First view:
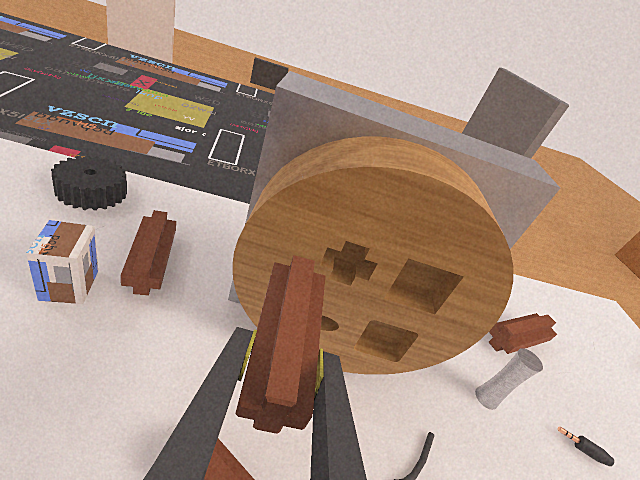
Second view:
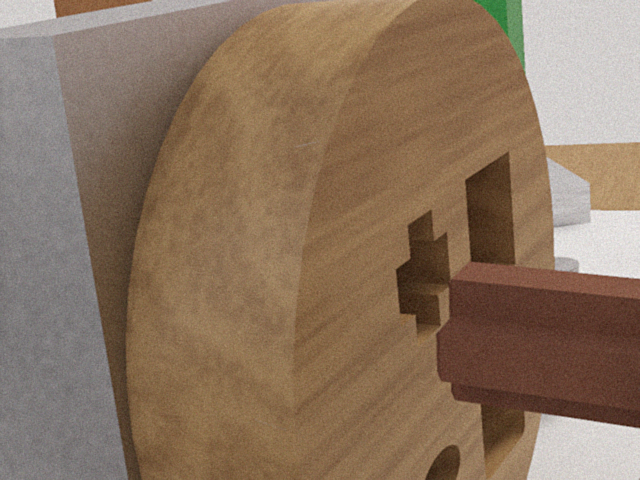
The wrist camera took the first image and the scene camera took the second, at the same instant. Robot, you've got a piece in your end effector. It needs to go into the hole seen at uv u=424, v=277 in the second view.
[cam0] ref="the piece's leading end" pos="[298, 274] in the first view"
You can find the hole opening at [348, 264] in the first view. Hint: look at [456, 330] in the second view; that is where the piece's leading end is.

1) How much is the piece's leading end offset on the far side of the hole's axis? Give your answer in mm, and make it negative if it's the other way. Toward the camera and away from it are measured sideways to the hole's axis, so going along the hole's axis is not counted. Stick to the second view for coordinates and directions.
-20.1
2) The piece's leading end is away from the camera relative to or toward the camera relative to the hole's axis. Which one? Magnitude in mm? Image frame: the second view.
20.1 mm toward
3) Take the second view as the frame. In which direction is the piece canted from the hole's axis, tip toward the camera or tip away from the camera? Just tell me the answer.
Toward
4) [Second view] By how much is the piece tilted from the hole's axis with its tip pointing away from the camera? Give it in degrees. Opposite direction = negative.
-4
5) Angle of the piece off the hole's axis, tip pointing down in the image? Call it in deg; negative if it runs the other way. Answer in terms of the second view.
-2
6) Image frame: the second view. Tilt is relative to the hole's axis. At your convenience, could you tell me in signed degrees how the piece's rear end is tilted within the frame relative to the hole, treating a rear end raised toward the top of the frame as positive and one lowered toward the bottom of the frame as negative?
-2°
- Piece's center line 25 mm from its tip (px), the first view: [289, 320]
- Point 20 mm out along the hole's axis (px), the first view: [346, 293]
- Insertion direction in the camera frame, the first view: [0.11, -0.58, 0.81]
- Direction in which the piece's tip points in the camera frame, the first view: [0.08, -0.64, 0.76]
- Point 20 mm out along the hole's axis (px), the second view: [521, 283]
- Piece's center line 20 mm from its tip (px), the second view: [570, 344]
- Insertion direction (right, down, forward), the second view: [-0.87, -0.05, 0.49]
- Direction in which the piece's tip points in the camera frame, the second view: [-0.90, -0.09, 0.42]
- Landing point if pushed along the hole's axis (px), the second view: [376, 322]
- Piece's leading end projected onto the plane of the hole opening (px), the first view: [303, 252]
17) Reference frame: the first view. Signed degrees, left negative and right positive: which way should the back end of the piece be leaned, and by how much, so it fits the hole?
-2°
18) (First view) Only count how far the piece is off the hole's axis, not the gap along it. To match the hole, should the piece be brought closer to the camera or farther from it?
Farther
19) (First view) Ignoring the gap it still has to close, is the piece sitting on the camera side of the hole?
Yes
